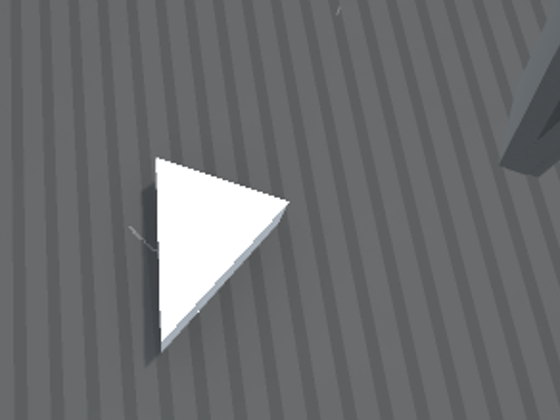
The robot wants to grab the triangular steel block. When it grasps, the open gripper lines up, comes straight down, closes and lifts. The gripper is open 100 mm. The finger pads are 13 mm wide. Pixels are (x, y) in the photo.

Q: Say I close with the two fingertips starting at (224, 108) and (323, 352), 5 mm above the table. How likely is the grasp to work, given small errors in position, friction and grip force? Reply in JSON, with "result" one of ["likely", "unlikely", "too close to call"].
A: {"result": "too close to call"}
